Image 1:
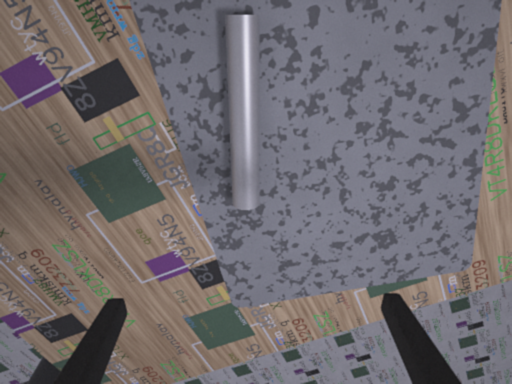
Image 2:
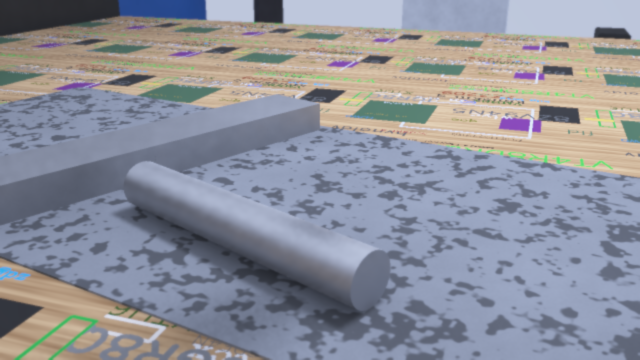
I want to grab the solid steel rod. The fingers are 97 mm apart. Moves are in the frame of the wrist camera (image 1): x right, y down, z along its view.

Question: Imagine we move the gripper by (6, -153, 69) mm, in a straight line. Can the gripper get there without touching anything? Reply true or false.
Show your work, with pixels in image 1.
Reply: Path of the gripper's tip: (254, 303) to (265, 1)
Height above the table: 127 mm to -5 mm
After 162 mm, a finger hits the table at (351, 0).
Answer: false
